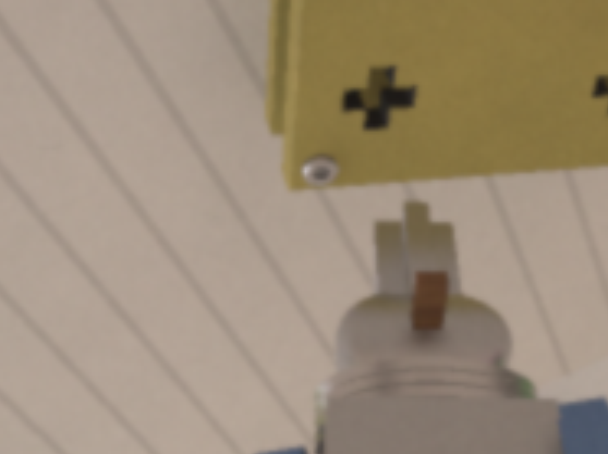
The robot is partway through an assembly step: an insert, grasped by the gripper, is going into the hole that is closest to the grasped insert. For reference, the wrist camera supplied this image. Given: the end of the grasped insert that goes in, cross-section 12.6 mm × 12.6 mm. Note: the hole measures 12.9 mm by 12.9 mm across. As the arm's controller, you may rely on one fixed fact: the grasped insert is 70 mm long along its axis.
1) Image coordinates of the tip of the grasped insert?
[412, 230]
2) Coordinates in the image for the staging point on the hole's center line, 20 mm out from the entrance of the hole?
[408, 168]
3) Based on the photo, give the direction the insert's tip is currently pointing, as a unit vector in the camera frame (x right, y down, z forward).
[-0.08, -0.70, 0.71]
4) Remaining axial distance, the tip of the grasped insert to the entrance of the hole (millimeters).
32.6 mm
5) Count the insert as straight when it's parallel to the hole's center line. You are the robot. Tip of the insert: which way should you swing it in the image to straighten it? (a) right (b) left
b
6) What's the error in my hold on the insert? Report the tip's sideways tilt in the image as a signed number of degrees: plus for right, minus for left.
11°
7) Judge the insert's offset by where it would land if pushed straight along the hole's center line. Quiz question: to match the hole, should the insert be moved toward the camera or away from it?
Toward it
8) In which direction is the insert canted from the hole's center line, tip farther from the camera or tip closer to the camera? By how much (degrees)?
farther, 3 deg
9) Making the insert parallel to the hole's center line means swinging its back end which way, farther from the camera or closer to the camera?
farther
